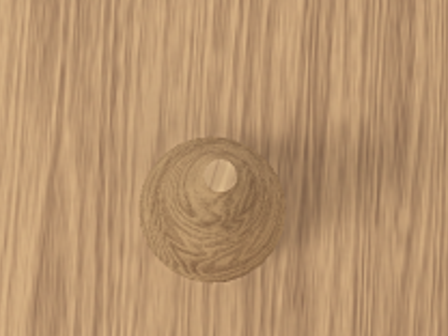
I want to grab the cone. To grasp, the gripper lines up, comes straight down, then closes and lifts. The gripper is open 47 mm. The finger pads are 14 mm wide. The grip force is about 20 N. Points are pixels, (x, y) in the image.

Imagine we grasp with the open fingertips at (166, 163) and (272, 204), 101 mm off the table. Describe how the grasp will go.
It's held firmly, and lifts cleanly.
